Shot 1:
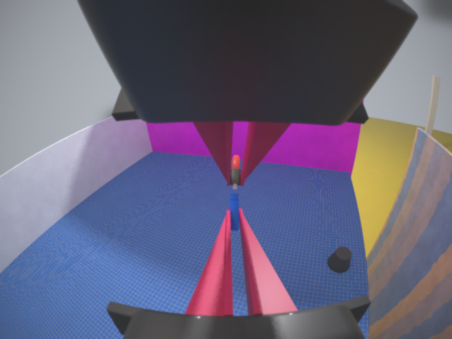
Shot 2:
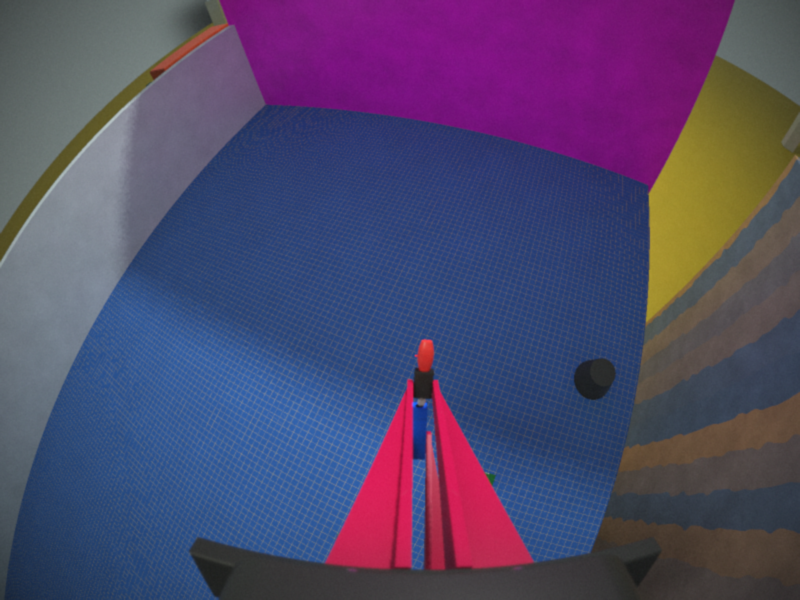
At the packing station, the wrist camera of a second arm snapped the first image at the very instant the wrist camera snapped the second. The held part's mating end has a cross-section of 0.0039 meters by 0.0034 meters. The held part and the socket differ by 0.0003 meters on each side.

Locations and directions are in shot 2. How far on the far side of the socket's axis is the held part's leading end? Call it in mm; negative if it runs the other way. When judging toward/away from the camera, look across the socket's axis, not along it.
-5

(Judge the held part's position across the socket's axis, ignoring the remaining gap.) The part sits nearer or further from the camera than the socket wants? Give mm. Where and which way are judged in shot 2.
Nearer, 5 mm.

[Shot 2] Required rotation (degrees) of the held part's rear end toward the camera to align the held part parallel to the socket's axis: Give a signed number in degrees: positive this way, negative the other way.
2

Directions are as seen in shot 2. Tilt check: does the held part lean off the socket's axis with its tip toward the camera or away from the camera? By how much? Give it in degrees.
toward, 2°

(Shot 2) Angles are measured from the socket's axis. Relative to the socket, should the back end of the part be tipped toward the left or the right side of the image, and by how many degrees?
Toward the left side, 3 degrees

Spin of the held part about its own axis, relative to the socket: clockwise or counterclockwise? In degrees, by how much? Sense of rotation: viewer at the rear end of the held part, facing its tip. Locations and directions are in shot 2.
Can't tell exactly from this view: probably between 12° clockwise and 48° counterclockwise. A closer look or another angle would help.
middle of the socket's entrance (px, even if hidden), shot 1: (234, 194)
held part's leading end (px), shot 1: (235, 189)
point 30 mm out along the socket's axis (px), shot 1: (233, 164)
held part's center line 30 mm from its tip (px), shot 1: (236, 159)
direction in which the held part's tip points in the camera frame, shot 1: [-0.05, 0.92, -0.39]
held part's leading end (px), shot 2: (421, 404)
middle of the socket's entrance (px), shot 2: (419, 405)
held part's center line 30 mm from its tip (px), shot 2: (426, 348)
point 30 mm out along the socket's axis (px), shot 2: (421, 351)
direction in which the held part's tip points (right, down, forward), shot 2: [-0.06, 0.98, 0.19]
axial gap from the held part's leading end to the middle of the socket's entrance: 4 mm
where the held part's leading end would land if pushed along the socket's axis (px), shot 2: (421, 410)
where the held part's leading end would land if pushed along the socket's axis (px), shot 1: (235, 192)

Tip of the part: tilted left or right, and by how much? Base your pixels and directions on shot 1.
Left by 3°

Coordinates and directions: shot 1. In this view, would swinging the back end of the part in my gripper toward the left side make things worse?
No
